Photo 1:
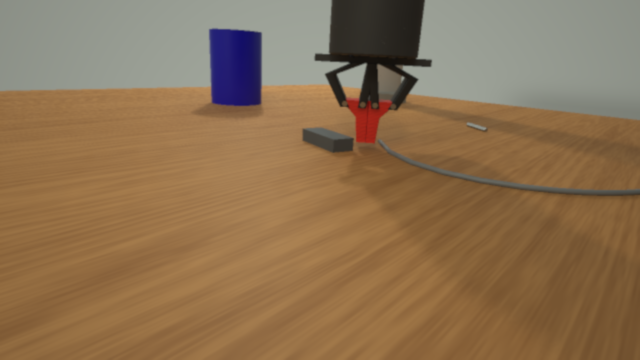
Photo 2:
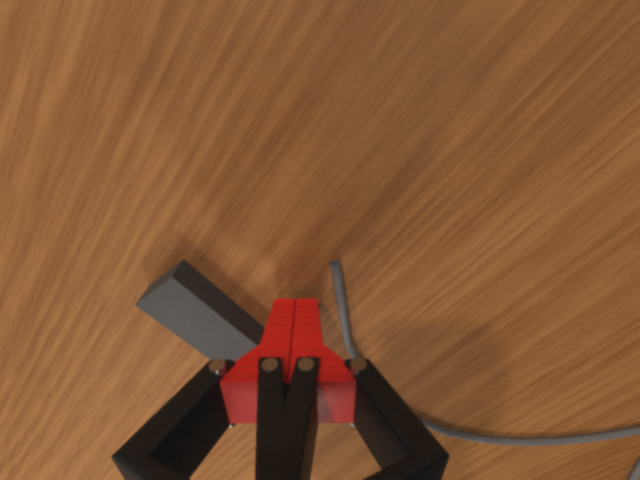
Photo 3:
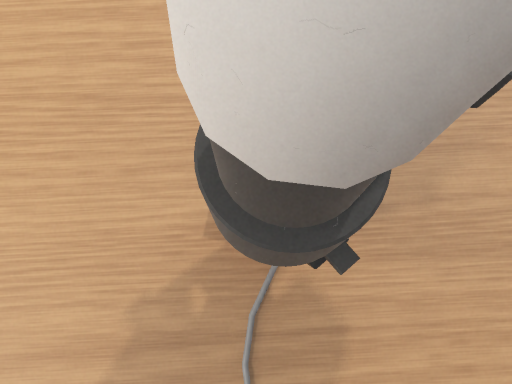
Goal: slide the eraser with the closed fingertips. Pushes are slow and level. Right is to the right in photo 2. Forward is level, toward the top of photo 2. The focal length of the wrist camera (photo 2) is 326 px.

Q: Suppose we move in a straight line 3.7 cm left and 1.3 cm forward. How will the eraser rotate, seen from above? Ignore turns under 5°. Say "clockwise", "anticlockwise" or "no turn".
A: anticlockwise

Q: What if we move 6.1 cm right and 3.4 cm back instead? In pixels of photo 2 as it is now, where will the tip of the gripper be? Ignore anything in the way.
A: [437, 375]

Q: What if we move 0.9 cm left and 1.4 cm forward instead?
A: [271, 291]
